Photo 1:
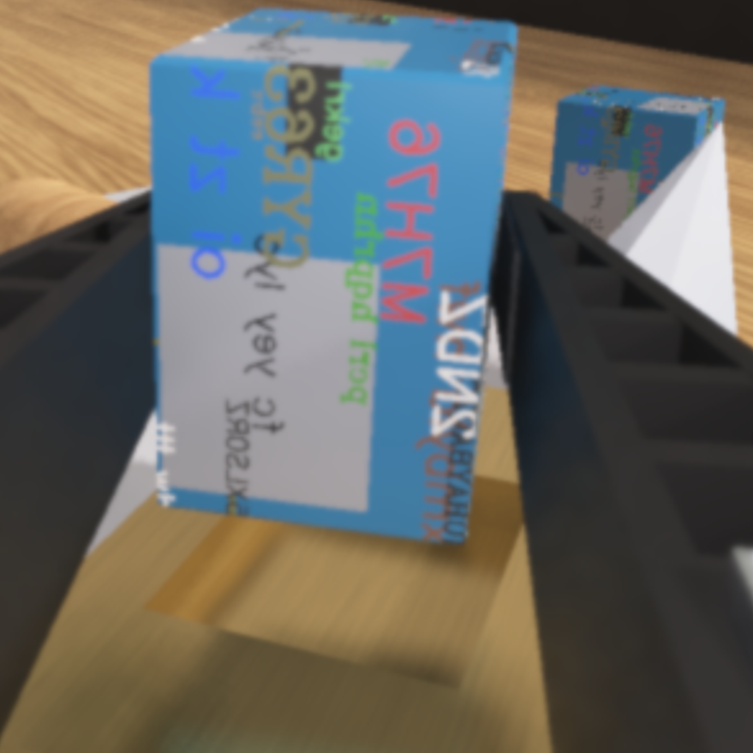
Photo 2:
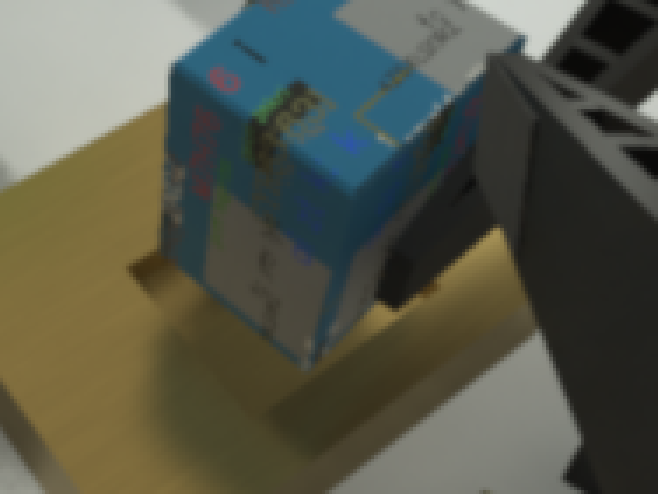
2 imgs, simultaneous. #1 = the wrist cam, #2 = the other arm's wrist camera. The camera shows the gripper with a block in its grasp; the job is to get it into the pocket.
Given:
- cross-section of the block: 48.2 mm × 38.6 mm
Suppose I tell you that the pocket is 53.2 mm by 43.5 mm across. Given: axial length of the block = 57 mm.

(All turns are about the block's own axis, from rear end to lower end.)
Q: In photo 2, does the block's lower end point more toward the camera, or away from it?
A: away

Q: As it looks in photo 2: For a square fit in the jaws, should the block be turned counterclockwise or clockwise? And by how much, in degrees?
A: 5° counterclockwise

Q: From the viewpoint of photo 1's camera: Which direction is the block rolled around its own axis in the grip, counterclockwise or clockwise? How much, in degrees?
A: 5° clockwise
